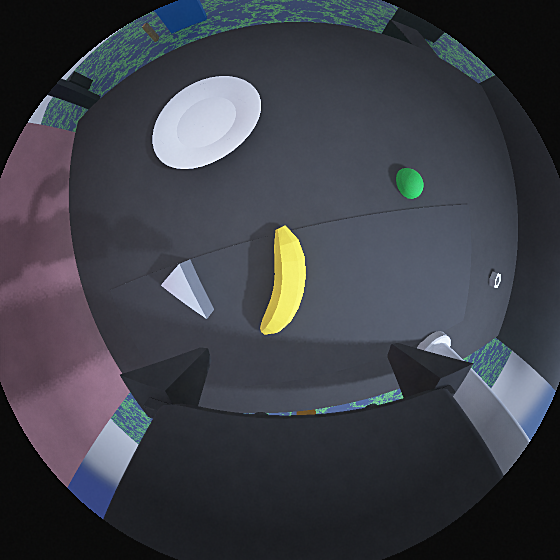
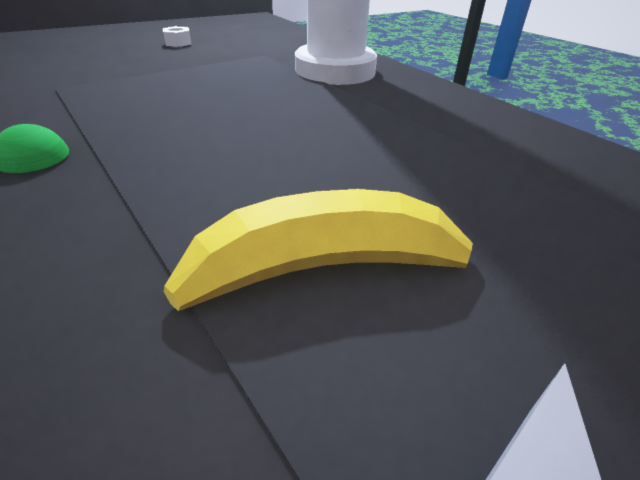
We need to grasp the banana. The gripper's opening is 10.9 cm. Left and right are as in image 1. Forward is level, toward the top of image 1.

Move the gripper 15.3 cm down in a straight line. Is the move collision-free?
No.
